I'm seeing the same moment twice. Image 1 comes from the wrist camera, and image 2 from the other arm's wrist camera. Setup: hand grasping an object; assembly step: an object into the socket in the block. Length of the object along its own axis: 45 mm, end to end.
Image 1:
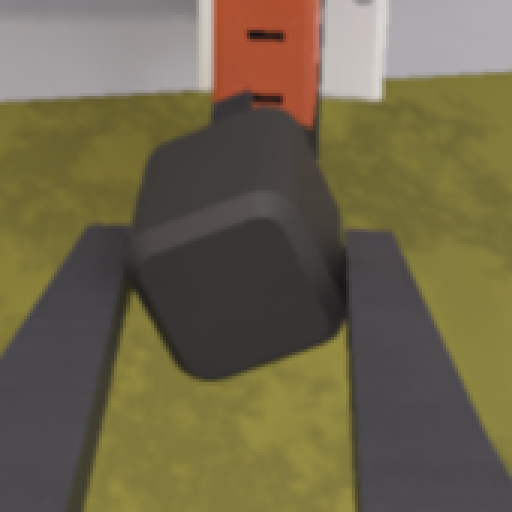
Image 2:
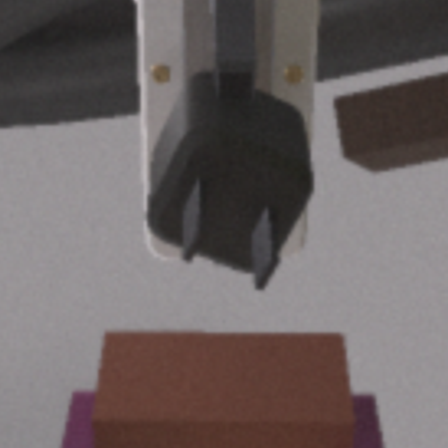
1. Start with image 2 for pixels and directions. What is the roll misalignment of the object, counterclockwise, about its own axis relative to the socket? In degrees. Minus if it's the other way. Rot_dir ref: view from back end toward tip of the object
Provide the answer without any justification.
24
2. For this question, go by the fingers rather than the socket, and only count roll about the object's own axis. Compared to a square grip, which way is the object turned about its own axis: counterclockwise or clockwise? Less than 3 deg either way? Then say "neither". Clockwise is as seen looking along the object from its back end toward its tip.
Counterclockwise
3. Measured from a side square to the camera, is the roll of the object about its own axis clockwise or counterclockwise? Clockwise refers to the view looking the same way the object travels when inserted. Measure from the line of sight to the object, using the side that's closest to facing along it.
Counterclockwise
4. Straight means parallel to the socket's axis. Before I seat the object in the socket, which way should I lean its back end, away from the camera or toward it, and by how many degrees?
Toward the camera, by 4 degrees.
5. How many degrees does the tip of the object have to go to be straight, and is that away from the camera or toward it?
4°, away from the camera
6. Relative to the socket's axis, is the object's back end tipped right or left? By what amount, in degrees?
Left, 1 deg
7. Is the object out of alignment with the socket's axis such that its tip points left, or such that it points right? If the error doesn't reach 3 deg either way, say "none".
none
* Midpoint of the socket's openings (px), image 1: (264, 67)
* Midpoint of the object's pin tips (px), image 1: (249, 132)
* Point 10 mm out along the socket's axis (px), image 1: (259, 92)
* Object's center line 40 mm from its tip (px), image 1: (236, 275)
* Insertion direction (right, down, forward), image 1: [0.04, -0.38, 0.93]
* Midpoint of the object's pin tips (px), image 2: (231, 261)
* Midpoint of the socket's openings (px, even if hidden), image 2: (245, 379)
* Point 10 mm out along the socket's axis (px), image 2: (244, 334)
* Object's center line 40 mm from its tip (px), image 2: (228, 149)
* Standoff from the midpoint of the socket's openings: 28 mm
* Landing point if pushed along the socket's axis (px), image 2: (230, 380)
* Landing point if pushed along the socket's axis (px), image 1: (265, 57)
